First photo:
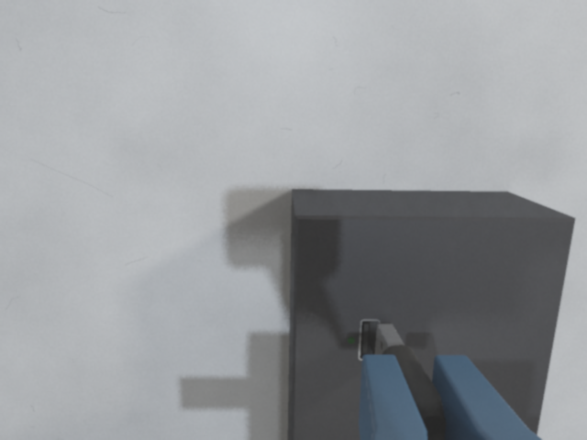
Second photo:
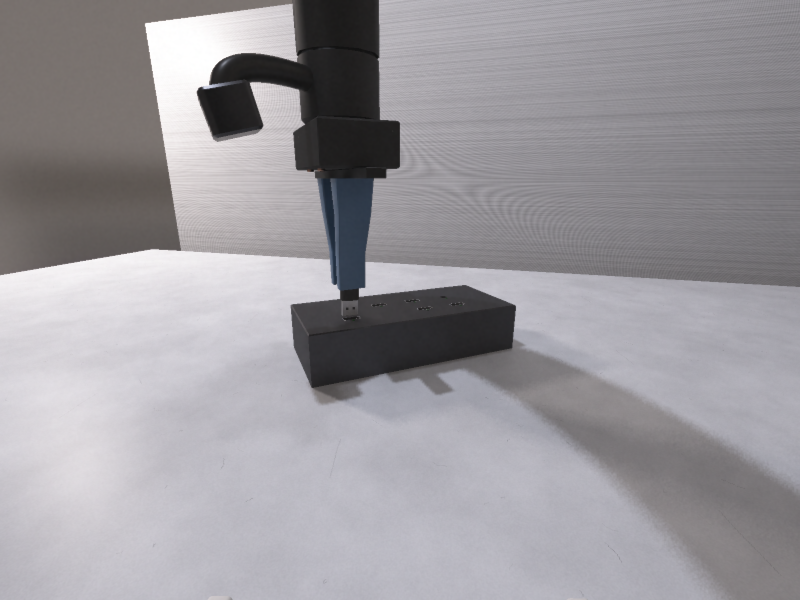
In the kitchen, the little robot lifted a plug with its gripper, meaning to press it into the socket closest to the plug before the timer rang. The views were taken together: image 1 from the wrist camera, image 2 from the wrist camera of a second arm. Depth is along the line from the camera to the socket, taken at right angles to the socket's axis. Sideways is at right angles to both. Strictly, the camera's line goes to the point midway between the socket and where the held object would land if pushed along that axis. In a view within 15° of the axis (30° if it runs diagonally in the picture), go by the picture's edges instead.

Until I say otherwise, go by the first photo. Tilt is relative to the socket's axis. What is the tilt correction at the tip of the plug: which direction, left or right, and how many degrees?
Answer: Right, 2.6°
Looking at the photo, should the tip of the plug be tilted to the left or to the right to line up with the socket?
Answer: To the right.
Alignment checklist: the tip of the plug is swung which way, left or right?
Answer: left
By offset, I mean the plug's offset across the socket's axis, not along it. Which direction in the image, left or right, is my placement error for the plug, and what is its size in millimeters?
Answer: Right, 3.5 mm
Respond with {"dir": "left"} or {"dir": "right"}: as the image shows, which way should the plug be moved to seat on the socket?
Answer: {"dir": "left"}
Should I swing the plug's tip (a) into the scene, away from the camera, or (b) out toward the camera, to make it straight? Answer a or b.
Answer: a
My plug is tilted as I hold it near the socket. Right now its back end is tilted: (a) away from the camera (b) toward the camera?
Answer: a
